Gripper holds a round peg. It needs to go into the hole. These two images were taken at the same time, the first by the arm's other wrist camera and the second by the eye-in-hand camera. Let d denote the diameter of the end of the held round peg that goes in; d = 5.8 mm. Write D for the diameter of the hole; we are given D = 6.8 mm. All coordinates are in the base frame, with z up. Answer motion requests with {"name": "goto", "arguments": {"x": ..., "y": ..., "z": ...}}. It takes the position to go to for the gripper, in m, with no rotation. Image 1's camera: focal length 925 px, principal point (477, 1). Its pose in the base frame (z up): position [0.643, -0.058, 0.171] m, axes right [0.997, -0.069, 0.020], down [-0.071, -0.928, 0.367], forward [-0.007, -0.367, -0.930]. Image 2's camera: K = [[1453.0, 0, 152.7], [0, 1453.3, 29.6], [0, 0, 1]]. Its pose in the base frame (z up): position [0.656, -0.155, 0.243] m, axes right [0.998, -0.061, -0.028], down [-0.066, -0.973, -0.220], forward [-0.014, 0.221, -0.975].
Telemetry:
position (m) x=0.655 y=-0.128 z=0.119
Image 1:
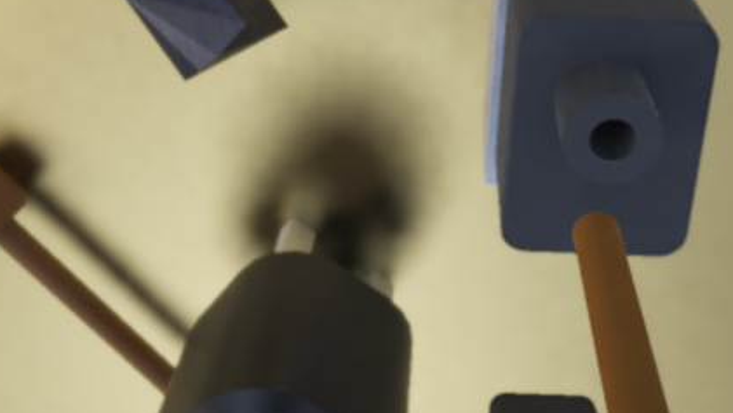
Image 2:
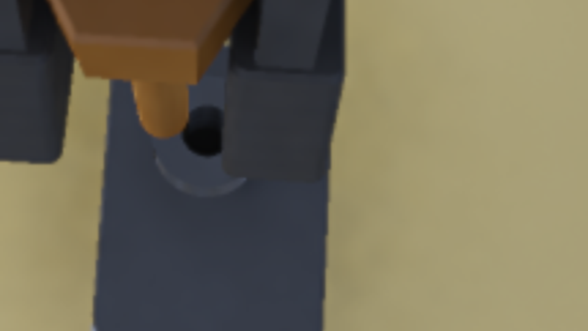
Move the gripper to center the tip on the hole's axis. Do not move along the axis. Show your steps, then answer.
Now at x=0.655 y=-0.128 z=0.119
Move by x=0.005 y=0.001 z=0.000
x: 0.655 + 0.005 = 0.660
y: -0.128 + 0.001 = -0.127
z: 0.119 + 0.000 = 0.119
Answer: {"name": "goto", "arguments": {"x": 0.660, "y": -0.127, "z": 0.119}}
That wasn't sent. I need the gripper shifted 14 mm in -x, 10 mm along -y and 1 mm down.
{"name": "goto", "arguments": {"x": 0.641, "y": -0.138, "z": 0.118}}
